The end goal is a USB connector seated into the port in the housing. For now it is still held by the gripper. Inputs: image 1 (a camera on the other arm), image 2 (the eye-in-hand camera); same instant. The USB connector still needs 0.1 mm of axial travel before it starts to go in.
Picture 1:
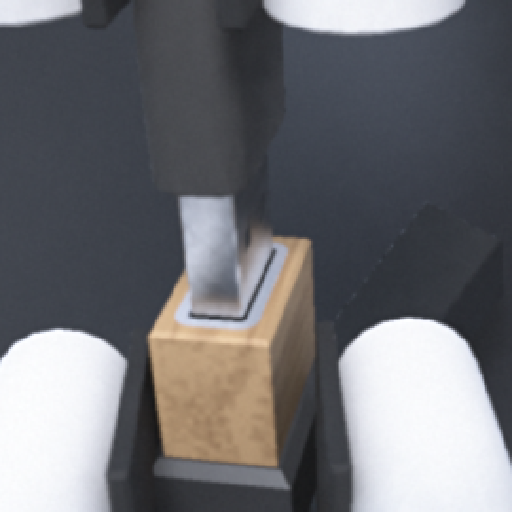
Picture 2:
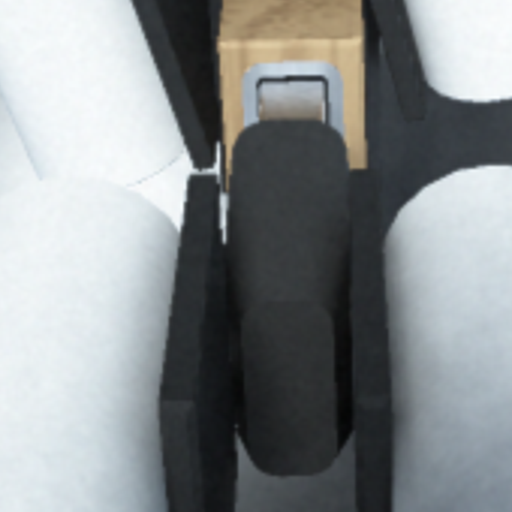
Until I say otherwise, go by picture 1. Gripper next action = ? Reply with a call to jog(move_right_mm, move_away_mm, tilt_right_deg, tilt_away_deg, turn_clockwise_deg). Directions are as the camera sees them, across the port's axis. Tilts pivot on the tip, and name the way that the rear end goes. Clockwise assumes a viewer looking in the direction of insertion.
jog(0.0, 0.0, 0, 0, 0)

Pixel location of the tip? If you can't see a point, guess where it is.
(233, 280)

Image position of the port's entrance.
(234, 282)

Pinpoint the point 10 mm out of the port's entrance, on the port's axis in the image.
(225, 175)

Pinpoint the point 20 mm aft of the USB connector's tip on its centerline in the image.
(215, 52)

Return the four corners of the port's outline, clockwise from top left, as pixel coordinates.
(223, 245), (278, 248), (245, 323), (186, 318)

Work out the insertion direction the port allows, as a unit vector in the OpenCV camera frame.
[0.05, 0.78, 0.63]

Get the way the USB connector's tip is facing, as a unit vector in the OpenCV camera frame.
[0.05, 0.78, 0.63]

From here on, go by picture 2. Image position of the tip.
(295, 156)

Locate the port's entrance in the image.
(295, 155)

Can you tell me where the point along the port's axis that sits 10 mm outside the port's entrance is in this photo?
(294, 220)

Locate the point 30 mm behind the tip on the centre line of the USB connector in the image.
(290, 381)

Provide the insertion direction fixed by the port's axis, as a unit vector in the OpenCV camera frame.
[-0.03, -0.54, 0.84]

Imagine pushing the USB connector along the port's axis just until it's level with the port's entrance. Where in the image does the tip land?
(295, 155)

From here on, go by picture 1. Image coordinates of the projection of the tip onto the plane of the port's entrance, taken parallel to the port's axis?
(234, 282)
